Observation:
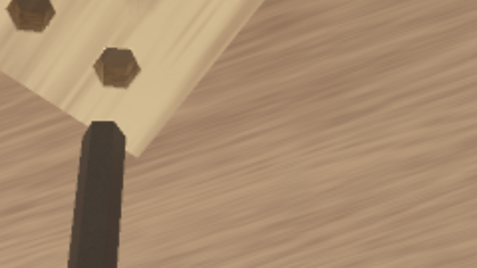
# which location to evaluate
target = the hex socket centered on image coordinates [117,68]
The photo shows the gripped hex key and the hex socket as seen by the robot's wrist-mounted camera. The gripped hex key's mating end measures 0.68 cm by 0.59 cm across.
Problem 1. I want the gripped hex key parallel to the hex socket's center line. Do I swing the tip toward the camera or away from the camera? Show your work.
If it were straight, the gripped hex key would be seen about 27° from end-on
It's seen about 35° from end-on
Its tail end leans 35 - 27 = 8° away from the camera, so its tip points toward the camera
So: away

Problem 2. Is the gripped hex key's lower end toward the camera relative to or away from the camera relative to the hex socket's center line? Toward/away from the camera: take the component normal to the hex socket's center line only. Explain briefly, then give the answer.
Tip at [104, 135], hex socket at [117, 68]
Gap along the axis ≈ 11.8 mm
Pushed straight in, it lands at [104, 102]
Its miss has a component of 34.3 px away from the camera
Scale that way ≈ 5.75 px/mm
Offset = 34.3 / 5.75 = 6.0 mm
So: away

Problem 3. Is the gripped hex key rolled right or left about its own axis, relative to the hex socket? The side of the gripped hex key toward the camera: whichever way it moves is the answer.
left

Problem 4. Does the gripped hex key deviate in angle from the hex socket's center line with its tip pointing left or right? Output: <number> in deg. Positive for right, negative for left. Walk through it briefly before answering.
Tip at [104, 135]
30 mm back along its center line: [92, 262]
If it were straight, that would be at [104, 238]
The difference has a component of 12.2 px left
At about 7.39 px/mm, that's 12.2 / 7.39 = 1.7 mm
Its tail end leans asin(1.7 / 30) = 3° that way, so its tip points right
So: 3

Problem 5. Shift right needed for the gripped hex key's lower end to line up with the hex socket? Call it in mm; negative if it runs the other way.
2.1

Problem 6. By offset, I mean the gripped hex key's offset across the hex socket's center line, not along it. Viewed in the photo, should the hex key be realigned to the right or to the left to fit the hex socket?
Right

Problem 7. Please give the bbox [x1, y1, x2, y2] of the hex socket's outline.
[94, 47, 139, 88]

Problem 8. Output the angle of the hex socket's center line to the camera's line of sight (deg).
24°

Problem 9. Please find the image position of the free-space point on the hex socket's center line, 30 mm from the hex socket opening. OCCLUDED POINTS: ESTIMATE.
[118, 157]

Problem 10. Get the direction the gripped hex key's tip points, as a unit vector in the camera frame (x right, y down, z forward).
[0.00, -0.70, 0.71]
